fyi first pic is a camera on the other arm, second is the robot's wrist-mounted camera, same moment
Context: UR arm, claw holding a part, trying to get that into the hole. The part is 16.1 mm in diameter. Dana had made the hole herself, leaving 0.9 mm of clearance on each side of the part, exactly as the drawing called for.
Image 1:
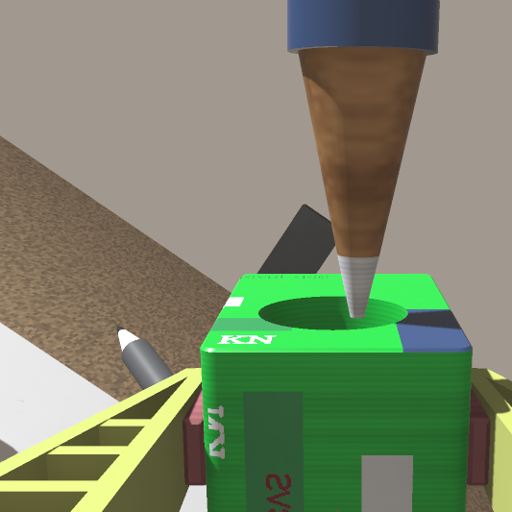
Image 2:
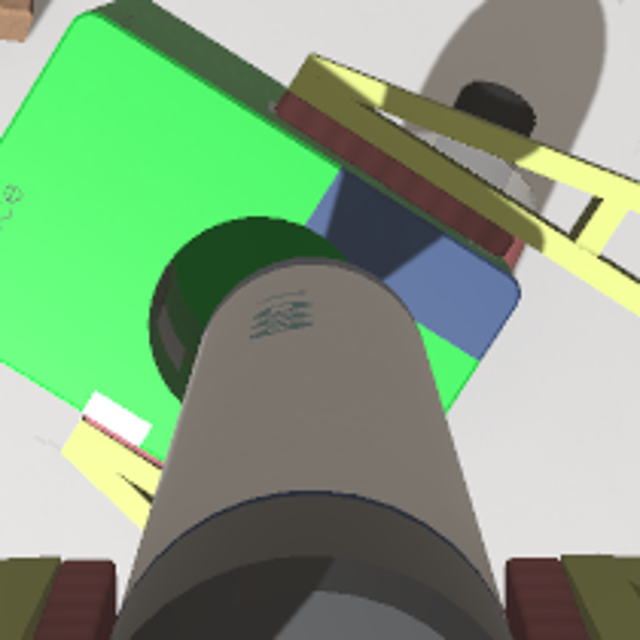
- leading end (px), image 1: [357, 316]
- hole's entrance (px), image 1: [333, 311]
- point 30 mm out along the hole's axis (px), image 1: [332, 46]
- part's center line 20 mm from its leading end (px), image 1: [360, 138]
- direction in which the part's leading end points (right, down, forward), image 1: [-0.01, 0.97, 0.25]
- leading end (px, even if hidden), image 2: [312, 319]
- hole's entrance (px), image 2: [259, 327]
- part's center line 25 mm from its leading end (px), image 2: [312, 363]
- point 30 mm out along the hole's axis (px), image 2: [251, 389]
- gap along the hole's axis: 0.2 mm
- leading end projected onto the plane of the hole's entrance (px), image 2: [312, 319]
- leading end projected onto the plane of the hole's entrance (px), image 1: [357, 318]

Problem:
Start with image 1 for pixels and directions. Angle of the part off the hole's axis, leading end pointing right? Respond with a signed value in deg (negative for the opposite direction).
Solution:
-1

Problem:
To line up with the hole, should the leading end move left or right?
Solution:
left

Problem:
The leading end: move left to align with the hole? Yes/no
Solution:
yes

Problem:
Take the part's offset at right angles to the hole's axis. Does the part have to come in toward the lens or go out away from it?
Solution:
out

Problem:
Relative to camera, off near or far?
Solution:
Near

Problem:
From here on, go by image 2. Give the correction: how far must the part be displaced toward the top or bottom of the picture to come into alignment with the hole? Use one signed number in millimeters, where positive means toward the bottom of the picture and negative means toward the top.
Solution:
+0.6 mm

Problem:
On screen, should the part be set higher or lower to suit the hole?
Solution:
lower
